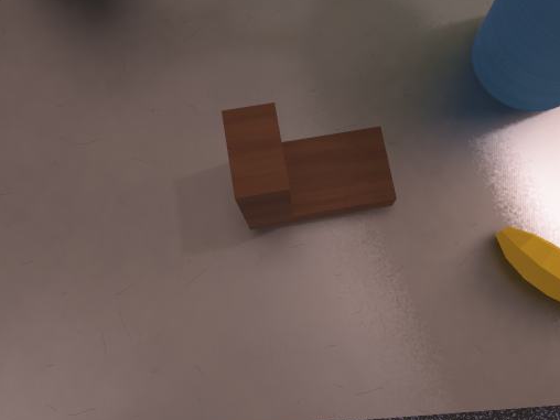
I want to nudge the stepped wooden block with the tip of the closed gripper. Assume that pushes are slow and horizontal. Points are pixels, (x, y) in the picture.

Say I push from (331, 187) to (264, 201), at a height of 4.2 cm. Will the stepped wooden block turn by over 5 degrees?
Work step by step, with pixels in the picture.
In the picture, it goes mostly left.
The center of mass is at (289, 173). Projected to the push's height, it's at (288, 163).
The push's line passes below the center of mass.
Pushing left, below the center of mass, turns it clockwise.
Answer: Yes
